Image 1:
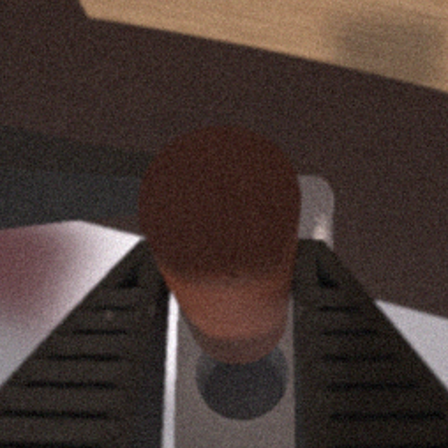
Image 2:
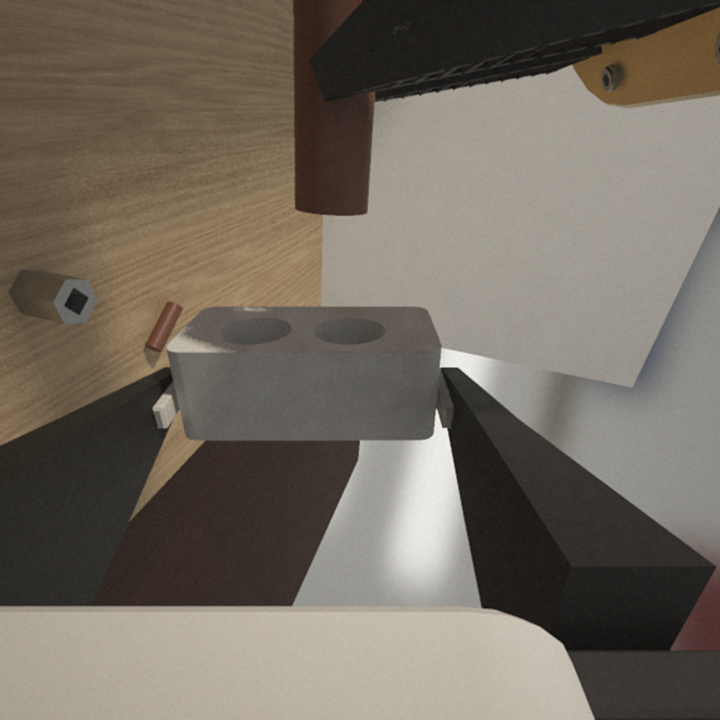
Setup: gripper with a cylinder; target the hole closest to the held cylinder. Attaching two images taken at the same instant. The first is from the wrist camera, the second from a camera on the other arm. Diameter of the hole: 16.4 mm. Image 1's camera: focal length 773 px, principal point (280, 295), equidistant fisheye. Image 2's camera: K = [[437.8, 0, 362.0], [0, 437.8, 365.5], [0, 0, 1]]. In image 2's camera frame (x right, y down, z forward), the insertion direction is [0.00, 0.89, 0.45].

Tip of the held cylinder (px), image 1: (237, 313)
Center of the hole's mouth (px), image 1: (242, 374)
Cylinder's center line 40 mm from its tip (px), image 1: (222, 218)
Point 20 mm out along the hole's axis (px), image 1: (238, 346)
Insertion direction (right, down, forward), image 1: [-0.02, 0.31, 0.95]
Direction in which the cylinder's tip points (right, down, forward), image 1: [-0.02, 0.25, 0.97]
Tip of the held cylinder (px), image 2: (331, 210)
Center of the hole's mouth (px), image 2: (349, 330)
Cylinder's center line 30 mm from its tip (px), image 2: (336, 25)
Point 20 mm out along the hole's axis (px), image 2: (348, 240)
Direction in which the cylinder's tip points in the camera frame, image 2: [-0.06, 0.89, 0.45]
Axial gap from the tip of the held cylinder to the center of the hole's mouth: 26 mm
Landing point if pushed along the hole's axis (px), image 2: (335, 330)
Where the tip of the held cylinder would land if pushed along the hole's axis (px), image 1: (242, 355)

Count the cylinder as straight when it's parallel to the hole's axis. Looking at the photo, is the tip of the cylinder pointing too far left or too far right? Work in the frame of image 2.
It's pointing too far left.

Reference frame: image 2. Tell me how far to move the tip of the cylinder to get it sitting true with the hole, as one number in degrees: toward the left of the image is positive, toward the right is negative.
-3°

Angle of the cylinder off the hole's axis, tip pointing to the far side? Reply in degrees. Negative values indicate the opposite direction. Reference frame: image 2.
0

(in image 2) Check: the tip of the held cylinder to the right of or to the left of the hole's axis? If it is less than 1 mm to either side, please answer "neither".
Left

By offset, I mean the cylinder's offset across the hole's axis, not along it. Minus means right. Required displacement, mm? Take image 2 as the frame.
-3 mm
